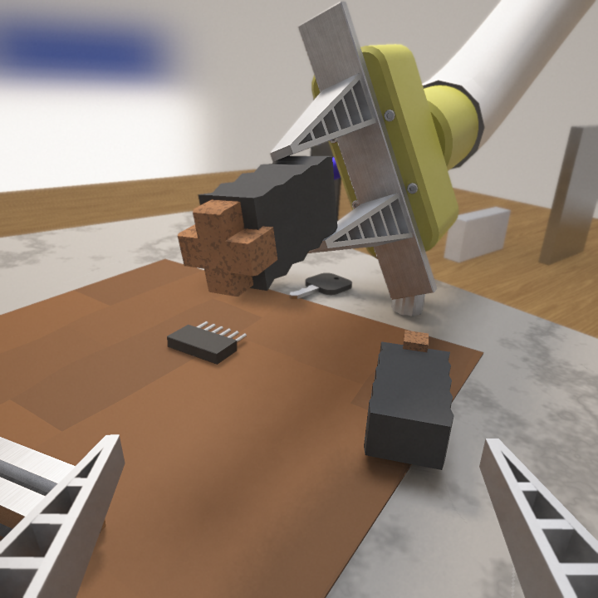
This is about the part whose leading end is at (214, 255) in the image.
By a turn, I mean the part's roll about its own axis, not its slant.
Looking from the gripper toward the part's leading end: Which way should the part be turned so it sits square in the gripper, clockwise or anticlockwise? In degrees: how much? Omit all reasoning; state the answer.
clockwise, 19 degrees
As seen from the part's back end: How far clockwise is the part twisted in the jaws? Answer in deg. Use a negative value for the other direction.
-19
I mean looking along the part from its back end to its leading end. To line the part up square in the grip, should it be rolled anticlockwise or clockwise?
clockwise
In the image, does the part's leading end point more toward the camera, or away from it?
toward
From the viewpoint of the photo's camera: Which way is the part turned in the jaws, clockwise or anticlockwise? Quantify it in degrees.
clockwise, 19 degrees
